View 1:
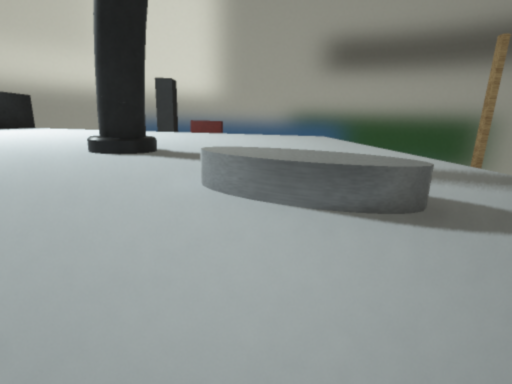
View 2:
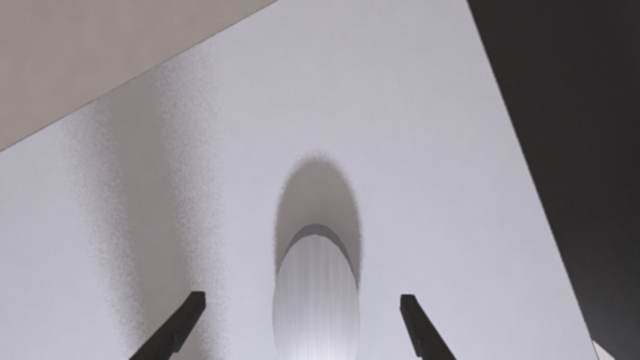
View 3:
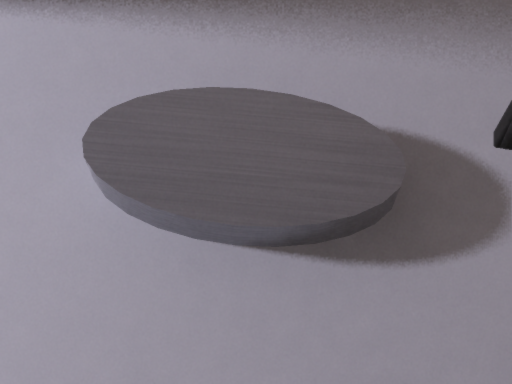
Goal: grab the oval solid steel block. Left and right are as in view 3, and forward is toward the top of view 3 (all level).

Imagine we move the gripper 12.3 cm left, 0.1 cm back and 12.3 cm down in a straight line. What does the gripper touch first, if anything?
The oval solid steel block
